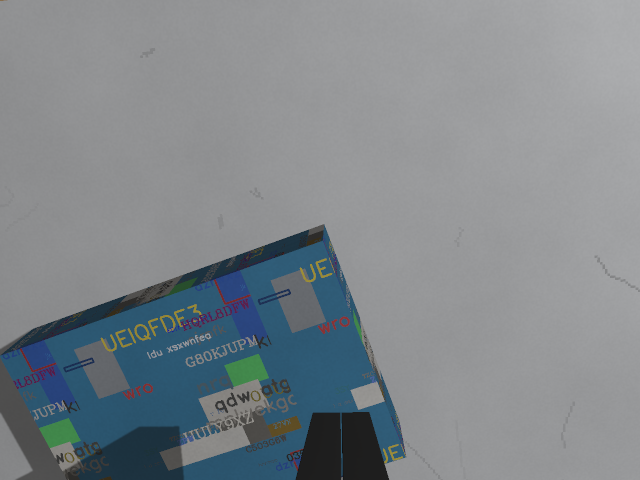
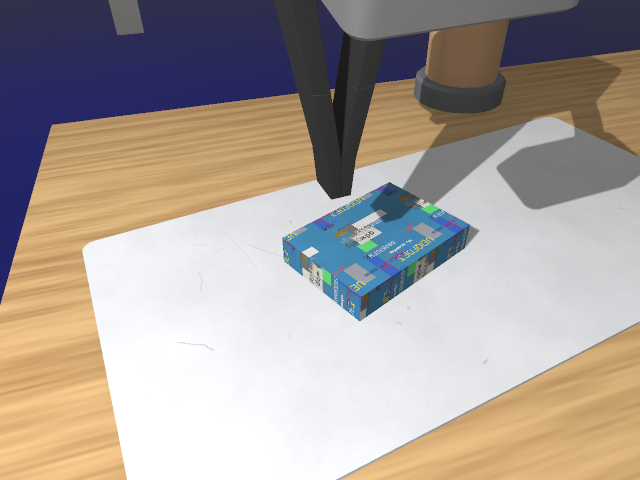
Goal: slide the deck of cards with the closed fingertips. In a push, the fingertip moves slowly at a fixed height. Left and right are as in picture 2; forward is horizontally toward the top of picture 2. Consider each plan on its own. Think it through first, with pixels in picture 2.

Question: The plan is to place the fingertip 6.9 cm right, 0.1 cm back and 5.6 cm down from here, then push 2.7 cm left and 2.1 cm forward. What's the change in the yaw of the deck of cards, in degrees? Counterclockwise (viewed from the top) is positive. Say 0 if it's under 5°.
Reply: Center of mass: [376, 243]
Path: [456, 272] to [403, 249]
The line of the push goes through the center of mass.
That leaves almost no lever to turn it.
Answer: 0

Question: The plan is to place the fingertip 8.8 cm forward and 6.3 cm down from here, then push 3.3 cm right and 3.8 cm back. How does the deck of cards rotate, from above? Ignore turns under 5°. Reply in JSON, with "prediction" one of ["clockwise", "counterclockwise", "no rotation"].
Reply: Center of mass: [376, 243]
Path: [330, 196] to [382, 227]
Looking along the push, its line passes 1.7 cm left of the center of mass.
Pushing on the left turns it clockwise.
Answer: {"prediction": "clockwise"}

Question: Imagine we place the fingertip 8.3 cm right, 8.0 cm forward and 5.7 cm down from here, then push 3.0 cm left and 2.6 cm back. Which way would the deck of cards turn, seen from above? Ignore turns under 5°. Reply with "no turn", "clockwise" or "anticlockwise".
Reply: Center of mass: [376, 243]
Path: [450, 195] to [412, 217]
The line of the push goes through the center of mass.
That leaves almost no lever to turn it.
Answer: no turn

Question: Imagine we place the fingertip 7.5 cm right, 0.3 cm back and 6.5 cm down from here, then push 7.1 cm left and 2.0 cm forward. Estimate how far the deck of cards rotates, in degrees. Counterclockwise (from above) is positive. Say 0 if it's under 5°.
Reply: Center of mass: [376, 243]
Path: [464, 286] to [337, 264]
Looking along the push, its line passes 2.1 cm left of the center of mass.
Pushing on the left turns it clockwise.
Answer: -37

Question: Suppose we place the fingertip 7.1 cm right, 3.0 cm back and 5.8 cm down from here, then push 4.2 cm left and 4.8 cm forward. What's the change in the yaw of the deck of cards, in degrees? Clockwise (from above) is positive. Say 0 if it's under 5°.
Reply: Center of mass: [376, 243]
Path: [470, 312] to [380, 253]
Looking along the push, its line passes 0.8 cm left of the center of mass.
Pushing on the left turns it clockwise.
Answer: 17

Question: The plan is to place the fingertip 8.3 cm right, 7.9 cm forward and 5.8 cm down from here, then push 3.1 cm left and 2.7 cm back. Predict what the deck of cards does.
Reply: Center of mass: [376, 243]
Path: [449, 196] to [410, 220]
The line of the push goes through the center of mass.
That leaves almost no lever to turn it.
Answer: It slides along with almost no turn.
